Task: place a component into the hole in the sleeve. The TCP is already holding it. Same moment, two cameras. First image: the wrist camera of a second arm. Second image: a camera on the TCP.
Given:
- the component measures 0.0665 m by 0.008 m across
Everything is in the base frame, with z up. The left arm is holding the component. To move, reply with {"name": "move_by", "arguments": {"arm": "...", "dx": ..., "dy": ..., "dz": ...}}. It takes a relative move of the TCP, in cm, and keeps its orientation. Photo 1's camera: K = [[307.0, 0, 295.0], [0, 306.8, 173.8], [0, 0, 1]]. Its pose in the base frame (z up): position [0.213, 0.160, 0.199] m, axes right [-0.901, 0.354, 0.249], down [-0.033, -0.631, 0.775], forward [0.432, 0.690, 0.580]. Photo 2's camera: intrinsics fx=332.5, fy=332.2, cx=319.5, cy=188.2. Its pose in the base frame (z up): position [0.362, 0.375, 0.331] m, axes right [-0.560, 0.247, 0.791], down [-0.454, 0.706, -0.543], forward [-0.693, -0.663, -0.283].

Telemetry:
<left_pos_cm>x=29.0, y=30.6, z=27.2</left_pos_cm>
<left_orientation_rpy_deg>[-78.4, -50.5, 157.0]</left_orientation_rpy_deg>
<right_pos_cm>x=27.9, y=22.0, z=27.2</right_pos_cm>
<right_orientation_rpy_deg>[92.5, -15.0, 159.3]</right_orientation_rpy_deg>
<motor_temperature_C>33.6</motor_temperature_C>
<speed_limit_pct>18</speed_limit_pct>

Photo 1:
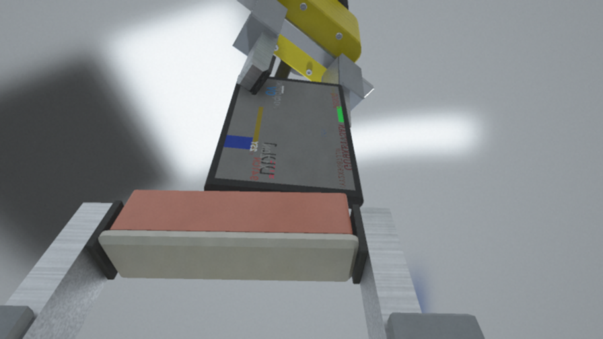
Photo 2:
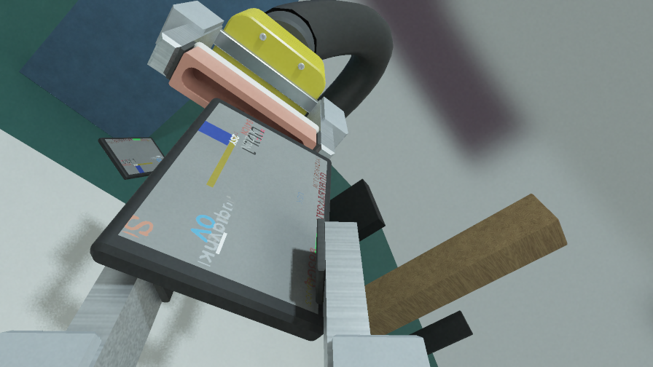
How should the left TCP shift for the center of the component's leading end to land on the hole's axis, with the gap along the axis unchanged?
{"name": "move_by", "arguments": {"arm": "left", "dx": 1.3, "dy": -0.5, "dz": -0.8}}
